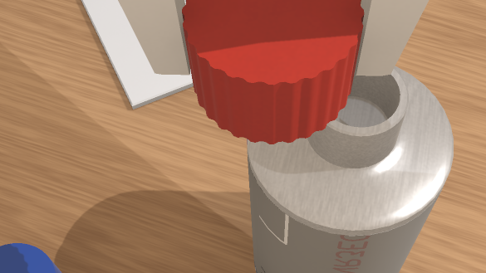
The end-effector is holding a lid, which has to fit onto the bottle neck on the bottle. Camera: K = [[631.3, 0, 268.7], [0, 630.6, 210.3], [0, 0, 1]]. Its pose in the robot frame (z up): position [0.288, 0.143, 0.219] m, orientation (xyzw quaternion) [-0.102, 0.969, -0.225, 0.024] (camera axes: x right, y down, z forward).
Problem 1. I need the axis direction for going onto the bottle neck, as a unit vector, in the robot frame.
[0.00, 0.00, -1.00]
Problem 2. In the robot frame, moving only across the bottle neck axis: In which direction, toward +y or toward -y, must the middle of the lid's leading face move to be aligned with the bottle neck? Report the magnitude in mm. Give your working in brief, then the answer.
Move to the right ≈ 18.0 mm, along [-1.00, -0.08, 0.00]
Move away from the viewer ≈ 16.8 mm, along [0.08, -1.00, 0.00]
y: 18.0 × -0.08 + 16.8 × -1.0 = -18.2 mm
Answer: -y, 18.2 mm
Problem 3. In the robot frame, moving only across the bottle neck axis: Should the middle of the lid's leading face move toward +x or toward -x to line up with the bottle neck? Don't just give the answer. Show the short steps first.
Move to the right ≈ 18.0 mm, along [-1.00, -0.08, 0.00]
Move away from the viewer ≈ 16.8 mm, along [0.08, -1.00, 0.00]
x: 18.0 × -1.0 + 16.8 × 0.08 = -16.7 mm
Answer: -x
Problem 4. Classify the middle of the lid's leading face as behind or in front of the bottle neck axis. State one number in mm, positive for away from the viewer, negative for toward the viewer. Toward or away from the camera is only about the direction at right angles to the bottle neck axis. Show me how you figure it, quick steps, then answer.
Leading end at [272, 76], bottle neck at [359, 92]
Gap along the axis ≈ 24.2 mm
Pushed straight on, it lands at [272, 146]
Its miss has a component of 61.9 px toward the viewer
Scale that way ≈ 3.7 px/mm
Offset = 61.9 / 3.7 = 16.7 mm
Answer: -16.7
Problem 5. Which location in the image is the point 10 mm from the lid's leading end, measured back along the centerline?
[272, 39]
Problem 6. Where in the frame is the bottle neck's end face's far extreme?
[362, 55]
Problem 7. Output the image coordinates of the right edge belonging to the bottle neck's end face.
[407, 97]
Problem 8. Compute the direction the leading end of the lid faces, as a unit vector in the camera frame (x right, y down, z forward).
[0.00, 0.44, 0.90]
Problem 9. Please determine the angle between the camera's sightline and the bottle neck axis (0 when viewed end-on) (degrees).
37°
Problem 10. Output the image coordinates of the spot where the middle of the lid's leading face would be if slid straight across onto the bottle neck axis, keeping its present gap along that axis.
[374, 17]
